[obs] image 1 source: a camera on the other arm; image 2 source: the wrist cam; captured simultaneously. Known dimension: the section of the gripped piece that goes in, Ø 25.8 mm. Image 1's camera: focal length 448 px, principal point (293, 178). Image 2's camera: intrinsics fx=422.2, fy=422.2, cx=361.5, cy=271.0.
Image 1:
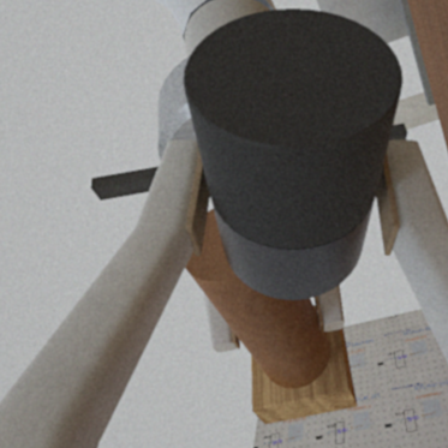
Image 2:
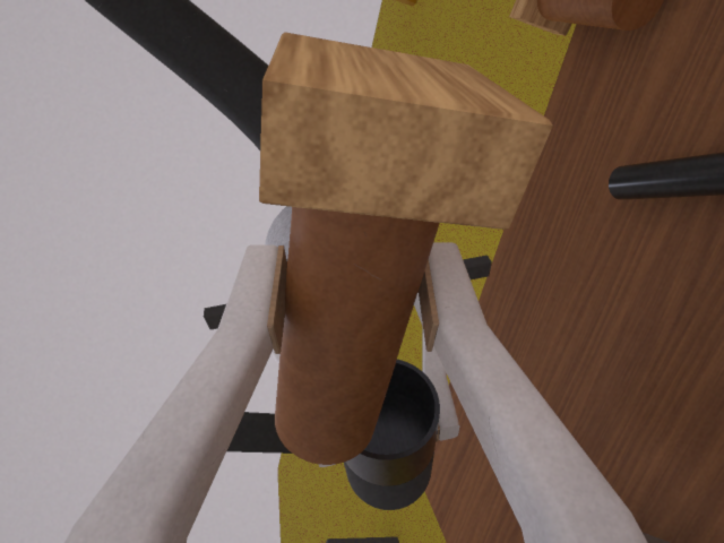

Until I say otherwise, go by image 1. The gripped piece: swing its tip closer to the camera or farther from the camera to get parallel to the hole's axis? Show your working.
Tip at (227, 237)
50 mm back along its center line: (281, 328)
If it were straight, that would be at (244, 312)
The difference has a component of 23.3 px closer to the camera
At about 2.87 px/mm, that's 23.3 / 2.87 = 8.1 mm
Its back end leans asin(8.1 / 50) = 9° that way, so its tip points farther from the camera
=> Closer
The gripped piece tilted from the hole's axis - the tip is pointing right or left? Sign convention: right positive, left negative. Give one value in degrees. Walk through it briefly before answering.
Tip at (227, 237)
50 mm back along its center line: (281, 328)
If it were straight, that would be at (244, 312)
The difference has a component of 35.5 px right
At about 2.96 px/mm, that's 35.5 / 2.96 = 12.0 mm
Its back end leans asin(12.0 / 50) = 14° that way, so its tip points left
=> -14
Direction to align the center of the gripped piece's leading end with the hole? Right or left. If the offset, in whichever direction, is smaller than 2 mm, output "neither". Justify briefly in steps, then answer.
Tip at (227, 237), hole at (293, 233)
Gap along the axis ≈ 12.9 mm
Pushed straight in, it lands at (221, 209)
Its miss has a component of 68.5 px left
Scale that way ≈ 4.33 px/mm
Offset = 68.5 / 4.33 = 15.8 mm
=> Right
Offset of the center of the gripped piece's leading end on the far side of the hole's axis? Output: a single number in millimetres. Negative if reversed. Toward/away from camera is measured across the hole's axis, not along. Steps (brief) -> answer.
Tip at (227, 237), hole at (293, 233)
Gap along the axis ≈ 12.9 mm
Pushed straight in, it lands at (221, 209)
Its miss has a component of 32.2 px farther from the camera
Scale that way ≈ 3.62 px/mm
Offset = 32.2 / 3.62 = 8.9 mm
=> 8.9
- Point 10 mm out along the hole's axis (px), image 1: (293, 254)
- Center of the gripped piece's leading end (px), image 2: (325, 417)
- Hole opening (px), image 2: (385, 404)
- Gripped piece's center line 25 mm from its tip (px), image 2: (338, 349)
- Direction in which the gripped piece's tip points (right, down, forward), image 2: [-0.17, 0.80, 0.57]
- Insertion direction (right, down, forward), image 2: [0.07, 0.70, 0.71]
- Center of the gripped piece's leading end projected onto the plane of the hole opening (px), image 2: (331, 437)
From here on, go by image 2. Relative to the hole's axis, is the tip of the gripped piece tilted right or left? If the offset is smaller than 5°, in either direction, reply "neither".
Left
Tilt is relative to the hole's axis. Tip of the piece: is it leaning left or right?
Left.
